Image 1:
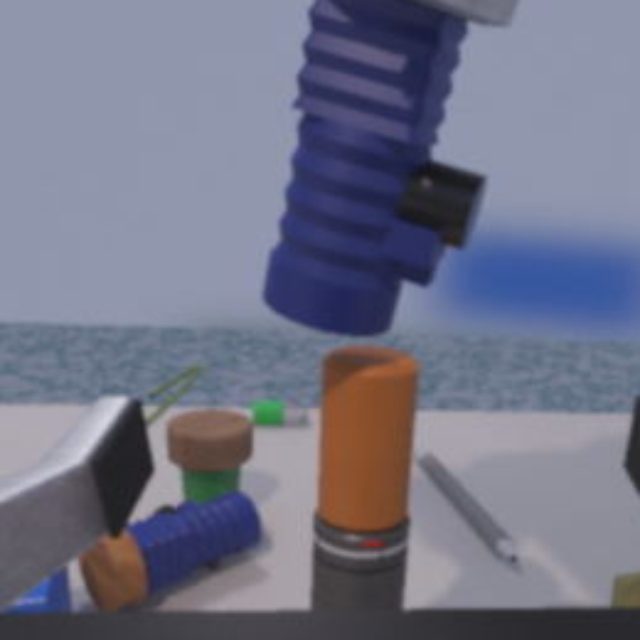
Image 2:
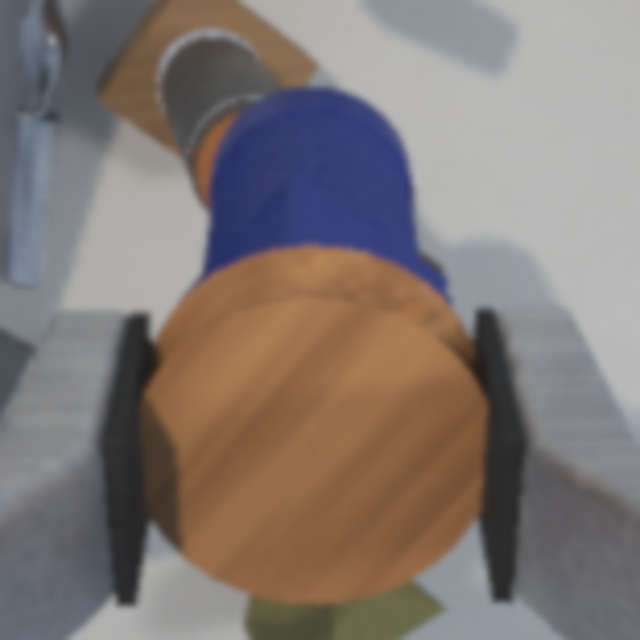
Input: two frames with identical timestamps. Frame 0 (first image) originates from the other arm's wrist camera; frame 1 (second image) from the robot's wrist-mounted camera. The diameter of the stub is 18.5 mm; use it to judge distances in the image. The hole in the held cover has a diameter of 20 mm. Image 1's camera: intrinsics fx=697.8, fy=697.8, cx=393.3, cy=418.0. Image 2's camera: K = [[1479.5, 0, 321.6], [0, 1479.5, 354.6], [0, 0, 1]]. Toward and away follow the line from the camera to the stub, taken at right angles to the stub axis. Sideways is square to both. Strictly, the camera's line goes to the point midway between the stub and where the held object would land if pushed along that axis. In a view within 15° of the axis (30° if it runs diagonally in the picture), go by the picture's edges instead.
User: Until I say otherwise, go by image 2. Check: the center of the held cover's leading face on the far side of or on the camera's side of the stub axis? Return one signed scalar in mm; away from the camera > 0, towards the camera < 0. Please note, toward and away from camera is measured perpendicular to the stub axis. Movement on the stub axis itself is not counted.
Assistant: -6.9
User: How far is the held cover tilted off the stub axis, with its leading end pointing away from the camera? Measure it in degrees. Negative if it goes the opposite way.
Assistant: -2
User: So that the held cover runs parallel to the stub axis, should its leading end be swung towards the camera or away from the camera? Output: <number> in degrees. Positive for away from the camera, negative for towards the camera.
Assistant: 2
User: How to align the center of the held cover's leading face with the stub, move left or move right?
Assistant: left
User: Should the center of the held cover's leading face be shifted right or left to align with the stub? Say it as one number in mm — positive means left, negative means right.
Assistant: 5.3
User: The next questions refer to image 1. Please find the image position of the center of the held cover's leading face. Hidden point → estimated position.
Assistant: (327, 311)
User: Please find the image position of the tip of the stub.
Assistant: (371, 355)
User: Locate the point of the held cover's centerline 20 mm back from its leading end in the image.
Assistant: (352, 200)
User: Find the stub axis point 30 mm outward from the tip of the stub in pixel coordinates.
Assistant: (381, 188)
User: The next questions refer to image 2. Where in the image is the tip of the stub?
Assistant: (292, 231)
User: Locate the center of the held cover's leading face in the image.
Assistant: (311, 180)
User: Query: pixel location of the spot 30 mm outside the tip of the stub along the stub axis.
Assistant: (334, 308)
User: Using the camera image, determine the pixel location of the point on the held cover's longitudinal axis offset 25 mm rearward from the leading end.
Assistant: (312, 271)
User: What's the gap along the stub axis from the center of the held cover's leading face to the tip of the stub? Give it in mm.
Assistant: 8.3 mm
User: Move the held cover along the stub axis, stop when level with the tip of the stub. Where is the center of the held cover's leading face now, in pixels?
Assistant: (300, 164)
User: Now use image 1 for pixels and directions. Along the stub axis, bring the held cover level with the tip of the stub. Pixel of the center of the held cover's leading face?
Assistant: (325, 355)
